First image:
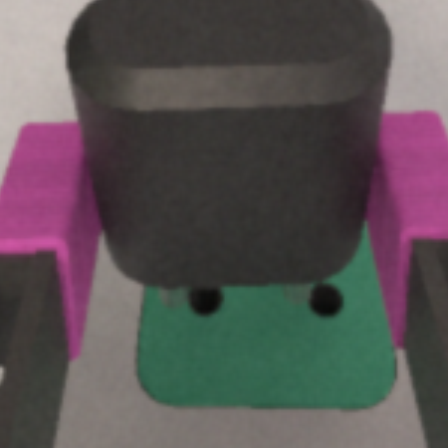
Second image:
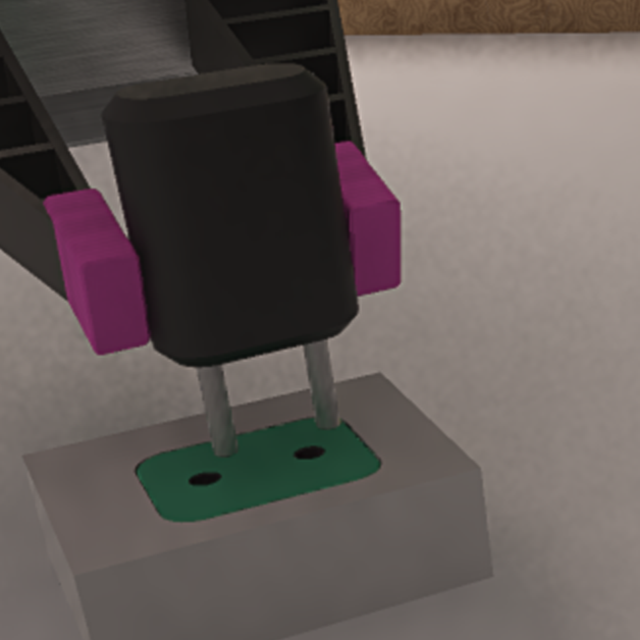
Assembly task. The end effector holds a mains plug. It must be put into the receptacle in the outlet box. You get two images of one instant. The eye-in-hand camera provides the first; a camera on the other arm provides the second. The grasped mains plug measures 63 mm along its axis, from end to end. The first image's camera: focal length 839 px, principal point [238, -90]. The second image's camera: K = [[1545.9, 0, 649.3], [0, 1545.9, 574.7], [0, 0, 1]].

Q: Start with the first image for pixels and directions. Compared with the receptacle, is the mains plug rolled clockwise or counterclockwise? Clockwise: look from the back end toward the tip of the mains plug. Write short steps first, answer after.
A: Across its tip, its midline runs from [160, 296] to [310, 291]
Matched to the receptacle, that would run from [161, 293] to [310, 295]
So it's rolled about 3° counterclockwise
So: Counterclockwise
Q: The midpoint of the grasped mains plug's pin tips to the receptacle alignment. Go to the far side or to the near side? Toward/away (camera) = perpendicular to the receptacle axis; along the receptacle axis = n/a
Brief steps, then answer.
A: The first image: tip at [235, 294], receptacle at [265, 299]
The second image: tip at [278, 439], receptacle at [257, 465]
Let g be the gap along the axis, d the offset away from the first image's camera, and s the offset to the right in the first image
s ≈ -4.7 mm
In the first image it looks 0.5 mm out along the axis: 0.42 g + 0.91 d + 0.03 s = 0.5
In the second image it looks 3.9 mm out along the axis: 0.91 g - 0.4 d - 0.08 s = 3.9
Solving: g = 3.5 mm, d = -0.9 mm
So: Far side
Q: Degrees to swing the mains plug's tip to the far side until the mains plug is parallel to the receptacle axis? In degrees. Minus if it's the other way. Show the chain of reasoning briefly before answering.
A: Tip at [235, 294]
50 mm back along its center line: [230, 93]
If it were straight, that would be at [230, 93]
The difference has a component of 0.0 px to the near side
At about 6.95 px/mm, that's 0.0 / 6.95 = 0.0 mm
Its back end leans asin(0.0 / 50) = 0° that way
So: 0
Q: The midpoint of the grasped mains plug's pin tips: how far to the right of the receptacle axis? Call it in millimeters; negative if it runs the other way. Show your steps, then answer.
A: Tip at [235, 294], receptacle at [265, 299]
Gap along the axis ≈ 3.5 mm
Pushed straight in, it lands at [235, 304]
Its miss has a component of 29.5 px left
Scale that way ≈ 6.32 px/mm
Offset = 29.5 / 6.32 = 4.7 mm
So: -4.7
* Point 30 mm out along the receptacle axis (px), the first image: [267, 196]
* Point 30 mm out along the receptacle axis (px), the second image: [226, 305]
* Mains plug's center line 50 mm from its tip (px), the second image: [227, 160]
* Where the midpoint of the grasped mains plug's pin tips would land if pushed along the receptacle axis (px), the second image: [281, 457]
